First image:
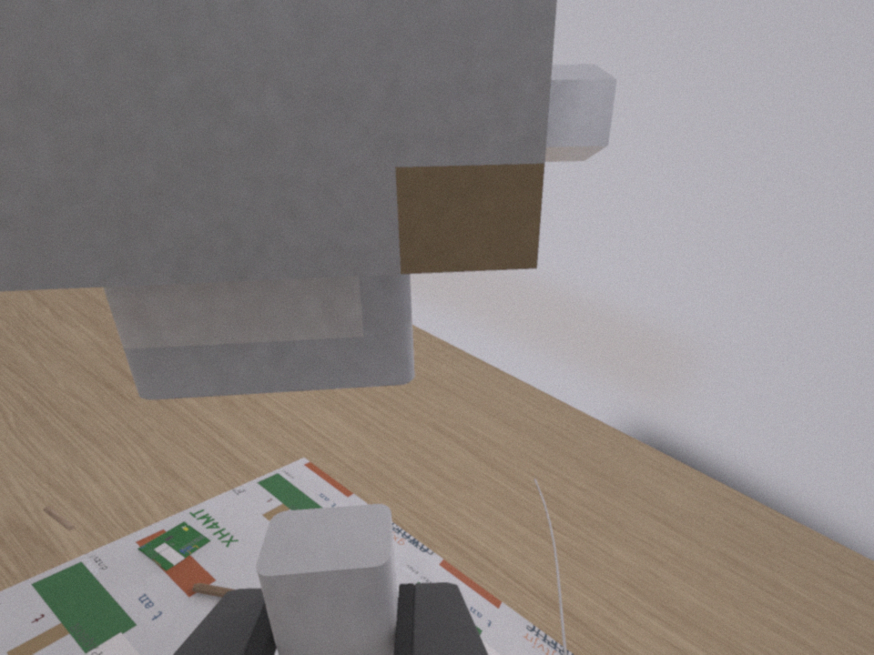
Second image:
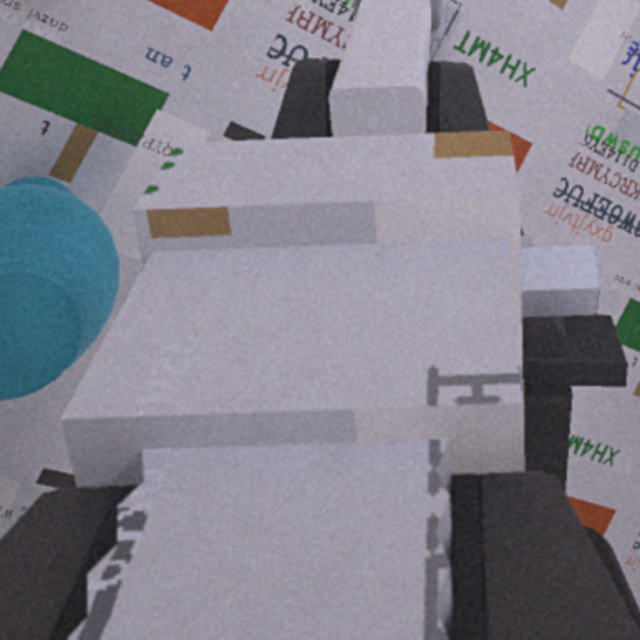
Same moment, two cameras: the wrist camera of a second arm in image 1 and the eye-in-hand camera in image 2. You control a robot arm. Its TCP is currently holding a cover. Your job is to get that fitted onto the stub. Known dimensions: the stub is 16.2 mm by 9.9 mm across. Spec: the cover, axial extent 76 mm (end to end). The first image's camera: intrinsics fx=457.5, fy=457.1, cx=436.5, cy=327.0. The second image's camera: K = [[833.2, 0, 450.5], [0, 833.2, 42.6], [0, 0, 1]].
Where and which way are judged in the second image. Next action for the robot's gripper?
It's lined up and straight, so guide it straight on.
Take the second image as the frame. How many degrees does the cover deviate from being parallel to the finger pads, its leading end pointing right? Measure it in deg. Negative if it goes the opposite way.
0
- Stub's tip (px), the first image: (327, 536)
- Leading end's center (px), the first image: (297, 348)
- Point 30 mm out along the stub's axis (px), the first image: (294, 322)
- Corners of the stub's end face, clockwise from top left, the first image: (272, 511), (391, 502), (390, 565), (252, 577)
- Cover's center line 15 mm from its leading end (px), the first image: (273, 201)
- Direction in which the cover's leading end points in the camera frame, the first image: [0.02, 0.91, 0.41]
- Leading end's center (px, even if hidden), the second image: (361, 192)
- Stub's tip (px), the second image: (377, 113)
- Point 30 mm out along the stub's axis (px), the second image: (360, 203)
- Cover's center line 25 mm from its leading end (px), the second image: (340, 303)
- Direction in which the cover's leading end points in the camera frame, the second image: [0.00, -0.33, 0.94]
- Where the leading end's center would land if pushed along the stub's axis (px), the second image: (376, 113)
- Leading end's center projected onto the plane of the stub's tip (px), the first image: (326, 537)
